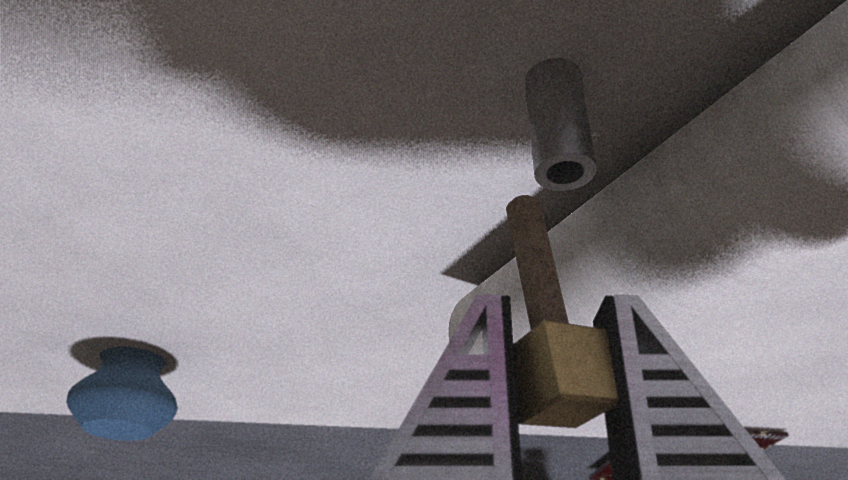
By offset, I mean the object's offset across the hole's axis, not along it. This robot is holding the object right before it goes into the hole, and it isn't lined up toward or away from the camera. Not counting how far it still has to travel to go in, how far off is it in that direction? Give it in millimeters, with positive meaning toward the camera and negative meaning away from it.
-1 mm
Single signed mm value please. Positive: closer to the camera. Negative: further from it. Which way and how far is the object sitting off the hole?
-1
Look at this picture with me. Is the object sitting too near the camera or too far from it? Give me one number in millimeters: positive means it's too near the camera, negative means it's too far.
-1 mm
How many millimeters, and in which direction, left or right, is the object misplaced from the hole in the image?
7 mm, left
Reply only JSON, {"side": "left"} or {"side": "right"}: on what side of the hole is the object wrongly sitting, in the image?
{"side": "left"}
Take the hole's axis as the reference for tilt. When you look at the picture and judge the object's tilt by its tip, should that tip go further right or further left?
The tip should go further right.
